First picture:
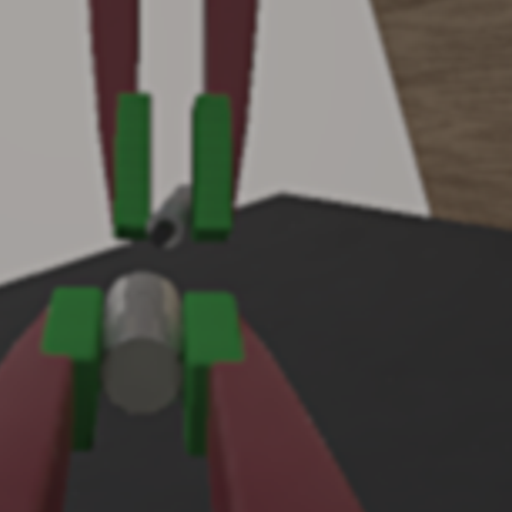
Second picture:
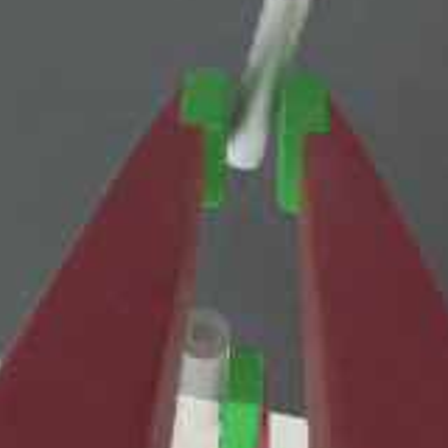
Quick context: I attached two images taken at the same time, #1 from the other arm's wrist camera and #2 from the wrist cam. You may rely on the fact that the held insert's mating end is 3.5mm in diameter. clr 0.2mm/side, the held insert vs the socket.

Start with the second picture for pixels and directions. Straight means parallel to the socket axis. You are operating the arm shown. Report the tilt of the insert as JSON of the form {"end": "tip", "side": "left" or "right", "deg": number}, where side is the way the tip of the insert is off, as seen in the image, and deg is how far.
{"end": "tip", "side": "left", "deg": 8}
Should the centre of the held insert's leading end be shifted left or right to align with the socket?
Left
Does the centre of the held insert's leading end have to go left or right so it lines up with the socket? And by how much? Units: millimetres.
Left, 2.3 mm
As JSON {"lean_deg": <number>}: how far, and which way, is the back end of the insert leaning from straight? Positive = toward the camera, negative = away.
{"lean_deg": -5}
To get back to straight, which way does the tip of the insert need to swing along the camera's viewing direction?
Away from the camera
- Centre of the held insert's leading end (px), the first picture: [159, 236]
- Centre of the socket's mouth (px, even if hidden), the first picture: [143, 308]
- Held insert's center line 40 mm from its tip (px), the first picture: [188, 199]
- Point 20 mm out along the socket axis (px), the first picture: [144, 265]
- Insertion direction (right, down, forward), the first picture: [-0.07, 0.13, -0.99]
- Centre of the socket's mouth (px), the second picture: [203, 333]
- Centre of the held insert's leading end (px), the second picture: [231, 187]
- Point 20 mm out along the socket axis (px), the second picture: [209, 261]
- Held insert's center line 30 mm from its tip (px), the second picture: [277, 36]
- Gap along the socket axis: 38.2 mm
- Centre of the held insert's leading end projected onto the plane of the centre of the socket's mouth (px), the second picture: [216, 331]
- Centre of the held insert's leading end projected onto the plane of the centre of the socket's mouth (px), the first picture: [160, 312]
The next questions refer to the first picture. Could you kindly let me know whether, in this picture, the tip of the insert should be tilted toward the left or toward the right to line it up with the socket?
The tip should be tilted toward the right.
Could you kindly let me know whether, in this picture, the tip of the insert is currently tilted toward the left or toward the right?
The tip is tilted toward the left.
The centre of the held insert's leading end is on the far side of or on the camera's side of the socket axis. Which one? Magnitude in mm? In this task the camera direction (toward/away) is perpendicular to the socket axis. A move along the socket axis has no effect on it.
Far side, 0.6 mm
